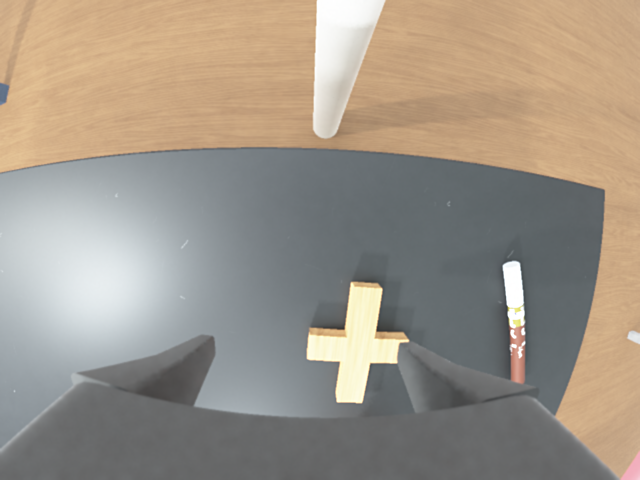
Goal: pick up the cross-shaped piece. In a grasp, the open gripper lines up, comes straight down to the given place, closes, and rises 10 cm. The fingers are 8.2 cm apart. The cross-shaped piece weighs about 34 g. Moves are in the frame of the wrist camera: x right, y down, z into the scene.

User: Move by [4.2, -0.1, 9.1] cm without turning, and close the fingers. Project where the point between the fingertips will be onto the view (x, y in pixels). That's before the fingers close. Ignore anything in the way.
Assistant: [369, 304]

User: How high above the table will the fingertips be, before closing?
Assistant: 2.8 cm

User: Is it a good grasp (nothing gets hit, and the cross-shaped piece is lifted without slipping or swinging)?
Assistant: No

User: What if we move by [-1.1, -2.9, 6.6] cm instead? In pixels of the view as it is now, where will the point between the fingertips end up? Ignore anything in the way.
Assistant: [293, 271]

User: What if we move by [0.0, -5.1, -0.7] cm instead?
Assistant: [304, 235]
